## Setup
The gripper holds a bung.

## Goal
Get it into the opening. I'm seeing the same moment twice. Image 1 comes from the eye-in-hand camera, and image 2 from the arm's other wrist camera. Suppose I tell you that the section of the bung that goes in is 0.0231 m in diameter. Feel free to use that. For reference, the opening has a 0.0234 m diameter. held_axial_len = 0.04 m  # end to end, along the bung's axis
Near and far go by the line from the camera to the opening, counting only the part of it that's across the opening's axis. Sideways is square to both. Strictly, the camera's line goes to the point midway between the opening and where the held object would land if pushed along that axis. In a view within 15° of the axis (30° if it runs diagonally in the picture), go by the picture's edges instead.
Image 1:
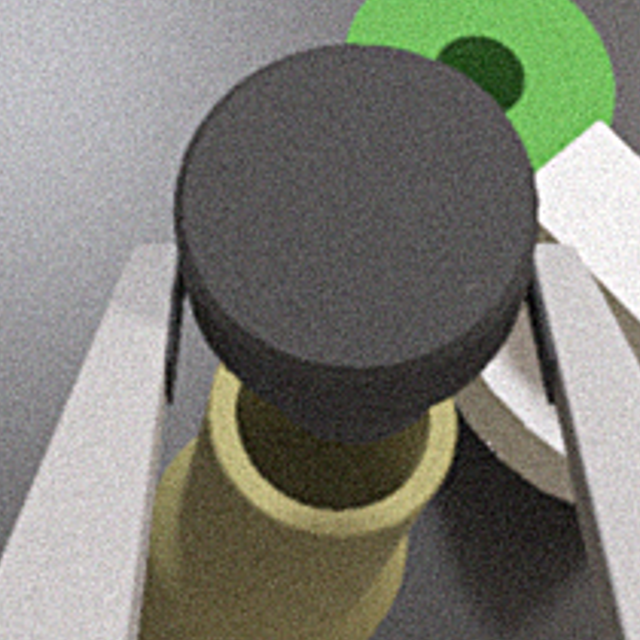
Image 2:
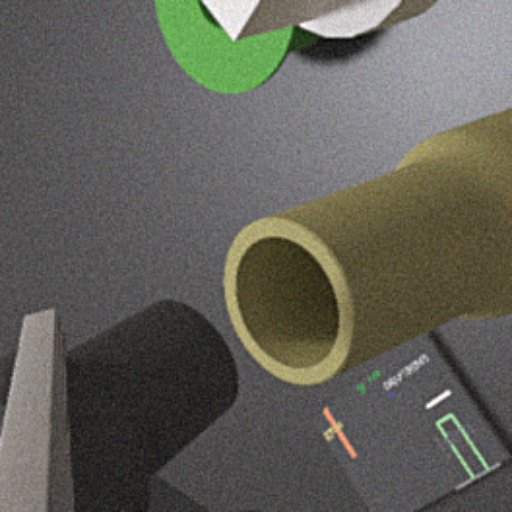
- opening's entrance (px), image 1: (333, 415)
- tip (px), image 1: (353, 349)
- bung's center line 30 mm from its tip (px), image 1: (355, 244)
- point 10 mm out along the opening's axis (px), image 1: (347, 385)
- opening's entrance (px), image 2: (285, 303)
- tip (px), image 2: (187, 358)
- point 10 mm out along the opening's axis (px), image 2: (243, 321)
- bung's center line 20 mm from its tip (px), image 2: (99, 420)
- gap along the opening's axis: 24.1 mm
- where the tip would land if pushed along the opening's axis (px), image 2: (291, 313)
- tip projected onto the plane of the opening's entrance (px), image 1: (320, 424)
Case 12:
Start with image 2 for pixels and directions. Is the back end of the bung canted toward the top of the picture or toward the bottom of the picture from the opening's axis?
down
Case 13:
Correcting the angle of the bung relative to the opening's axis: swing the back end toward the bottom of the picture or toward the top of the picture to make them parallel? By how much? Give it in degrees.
up, 9.6 deg
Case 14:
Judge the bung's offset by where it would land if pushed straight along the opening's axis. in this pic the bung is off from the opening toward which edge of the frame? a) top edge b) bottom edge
b
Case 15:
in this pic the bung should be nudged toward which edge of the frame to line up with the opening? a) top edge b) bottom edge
a
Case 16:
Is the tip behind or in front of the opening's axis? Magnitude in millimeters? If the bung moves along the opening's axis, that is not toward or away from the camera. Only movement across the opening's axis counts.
in front, 0.5 mm
